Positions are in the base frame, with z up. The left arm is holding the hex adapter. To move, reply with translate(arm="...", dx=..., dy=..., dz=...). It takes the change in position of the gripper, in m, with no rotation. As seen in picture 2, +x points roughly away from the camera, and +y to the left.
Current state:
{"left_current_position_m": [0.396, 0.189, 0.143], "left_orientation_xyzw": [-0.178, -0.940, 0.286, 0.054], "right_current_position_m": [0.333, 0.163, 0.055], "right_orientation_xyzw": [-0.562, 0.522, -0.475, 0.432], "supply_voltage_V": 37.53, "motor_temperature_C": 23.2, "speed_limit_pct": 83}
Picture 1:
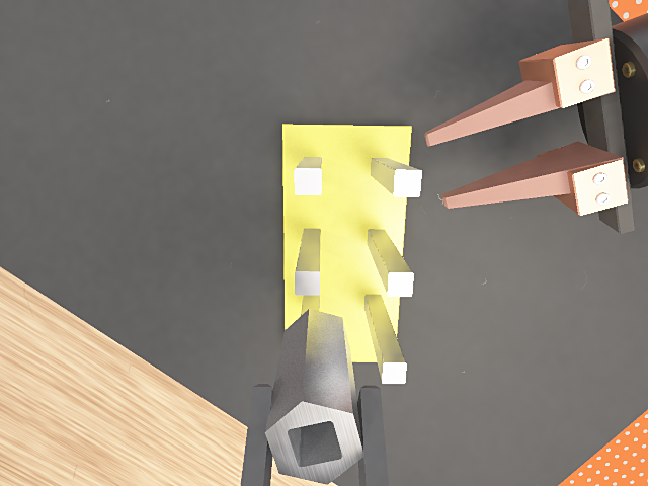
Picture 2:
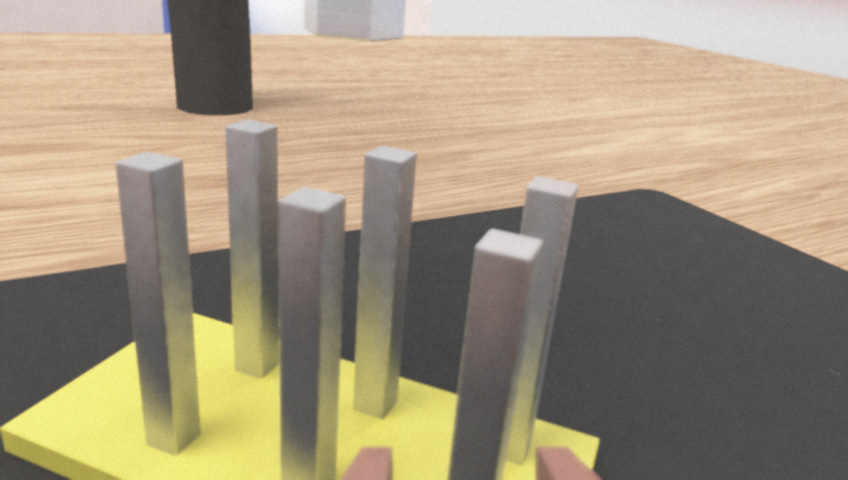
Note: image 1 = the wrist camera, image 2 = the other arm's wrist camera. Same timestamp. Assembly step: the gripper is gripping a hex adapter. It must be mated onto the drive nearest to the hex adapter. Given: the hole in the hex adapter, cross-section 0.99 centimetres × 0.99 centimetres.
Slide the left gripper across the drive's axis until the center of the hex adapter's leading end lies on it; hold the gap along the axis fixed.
translate(arm="left", dx=0.001, dy=-0.010, dz=0.000)
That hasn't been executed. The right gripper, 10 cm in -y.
translate(arm="right", dx=0.000, dy=-0.100, dz=0.000)
